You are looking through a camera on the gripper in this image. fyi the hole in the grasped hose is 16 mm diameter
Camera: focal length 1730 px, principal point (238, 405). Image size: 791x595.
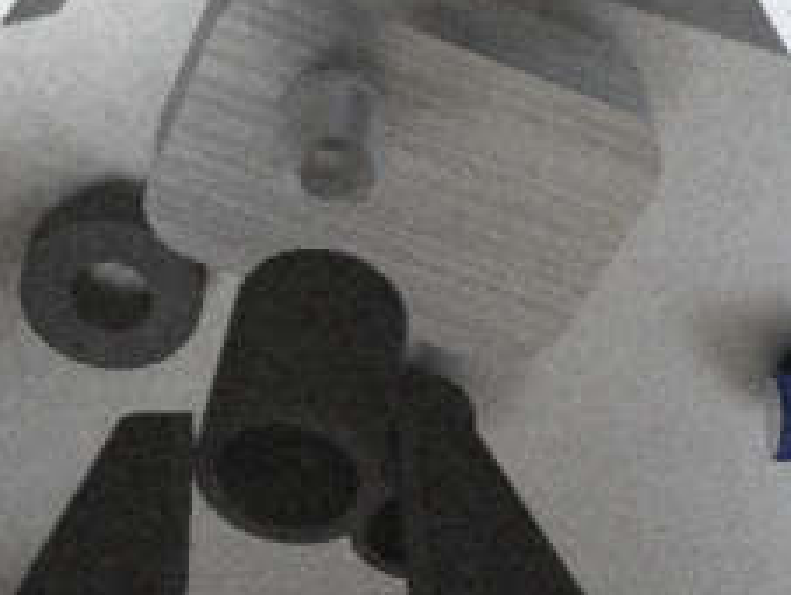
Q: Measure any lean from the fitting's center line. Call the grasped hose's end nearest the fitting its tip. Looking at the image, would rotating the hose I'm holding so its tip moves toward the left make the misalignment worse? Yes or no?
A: No

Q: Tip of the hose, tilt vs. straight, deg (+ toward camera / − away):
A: 3°

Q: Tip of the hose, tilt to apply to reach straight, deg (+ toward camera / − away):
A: -3°

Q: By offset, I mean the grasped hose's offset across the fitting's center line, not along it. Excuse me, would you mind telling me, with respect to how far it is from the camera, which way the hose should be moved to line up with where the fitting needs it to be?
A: Nearer the camera

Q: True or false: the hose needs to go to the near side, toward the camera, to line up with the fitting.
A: True

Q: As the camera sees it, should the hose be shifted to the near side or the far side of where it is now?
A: the near side
